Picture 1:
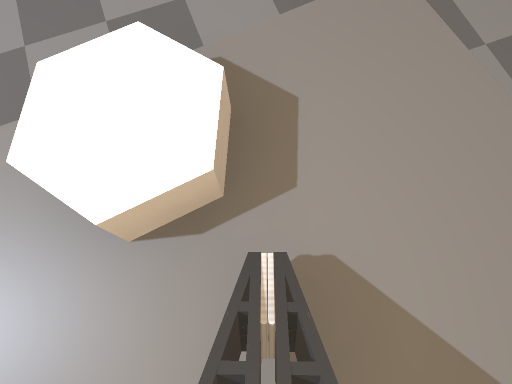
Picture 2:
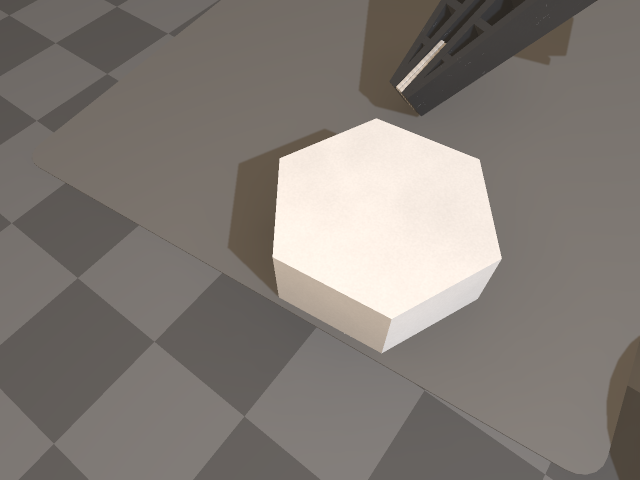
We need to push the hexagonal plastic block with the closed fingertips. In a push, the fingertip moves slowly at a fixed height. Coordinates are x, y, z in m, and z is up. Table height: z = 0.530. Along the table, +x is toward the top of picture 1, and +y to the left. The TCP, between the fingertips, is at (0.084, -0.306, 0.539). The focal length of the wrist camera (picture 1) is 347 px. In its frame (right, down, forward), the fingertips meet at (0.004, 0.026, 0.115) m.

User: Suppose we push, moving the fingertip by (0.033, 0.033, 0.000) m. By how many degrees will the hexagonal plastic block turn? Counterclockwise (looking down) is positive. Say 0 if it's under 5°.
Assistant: 0
